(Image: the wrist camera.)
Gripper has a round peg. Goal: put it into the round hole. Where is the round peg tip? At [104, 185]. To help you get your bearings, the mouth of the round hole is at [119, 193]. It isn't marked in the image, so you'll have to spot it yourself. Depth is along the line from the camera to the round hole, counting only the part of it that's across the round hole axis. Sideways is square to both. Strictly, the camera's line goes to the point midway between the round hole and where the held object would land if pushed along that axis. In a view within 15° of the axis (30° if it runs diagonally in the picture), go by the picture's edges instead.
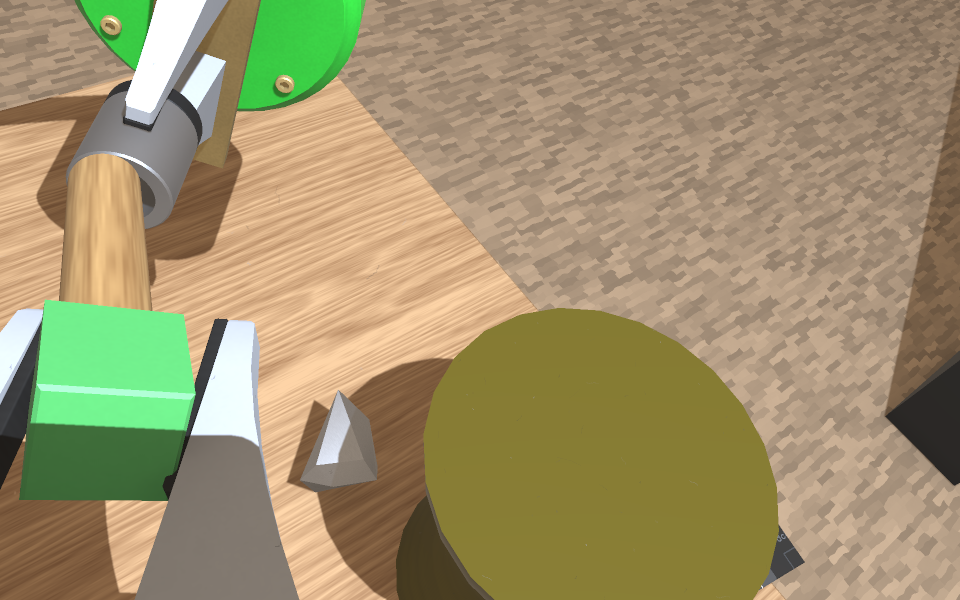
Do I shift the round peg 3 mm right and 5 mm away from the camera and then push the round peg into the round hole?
No. Swing the round peg's rear end 10 deg left and 25 deg away from the camera, pivoting on its leading end. Then make that move, and push it straight in.

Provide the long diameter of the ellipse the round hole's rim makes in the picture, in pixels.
76

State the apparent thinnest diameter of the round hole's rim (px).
48

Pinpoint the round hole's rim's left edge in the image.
[84, 177]

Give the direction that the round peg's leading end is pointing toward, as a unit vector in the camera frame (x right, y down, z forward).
[-0.35, -0.51, 0.78]

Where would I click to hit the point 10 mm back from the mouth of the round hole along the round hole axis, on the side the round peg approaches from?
[102, 229]

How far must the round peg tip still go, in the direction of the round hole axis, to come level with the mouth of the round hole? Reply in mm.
4 mm

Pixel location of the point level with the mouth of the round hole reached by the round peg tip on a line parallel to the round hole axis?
[112, 170]

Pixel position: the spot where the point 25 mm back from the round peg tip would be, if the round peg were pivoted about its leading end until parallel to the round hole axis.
[54, 284]

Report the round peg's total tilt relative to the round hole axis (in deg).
27
